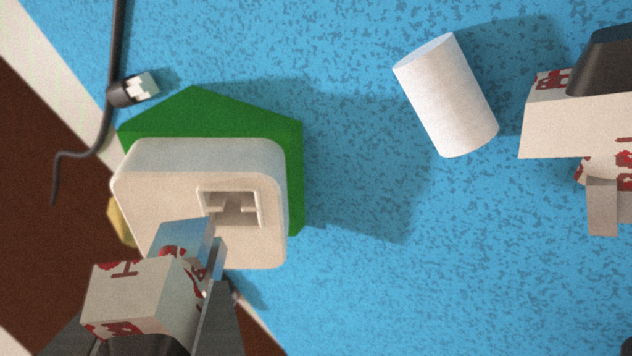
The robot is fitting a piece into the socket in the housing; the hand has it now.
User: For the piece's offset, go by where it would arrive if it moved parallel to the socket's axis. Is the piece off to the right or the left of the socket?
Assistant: It's off to the left.
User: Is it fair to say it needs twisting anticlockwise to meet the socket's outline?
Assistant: No
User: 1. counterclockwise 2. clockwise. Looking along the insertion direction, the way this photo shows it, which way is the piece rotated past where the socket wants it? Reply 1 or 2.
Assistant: 1
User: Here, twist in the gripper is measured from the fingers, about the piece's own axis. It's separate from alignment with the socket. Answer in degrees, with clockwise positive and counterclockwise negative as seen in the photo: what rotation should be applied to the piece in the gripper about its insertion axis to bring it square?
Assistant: +11.9°
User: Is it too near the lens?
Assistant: Yes
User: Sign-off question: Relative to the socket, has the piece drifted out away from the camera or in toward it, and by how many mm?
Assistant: In toward the camera, 5 mm
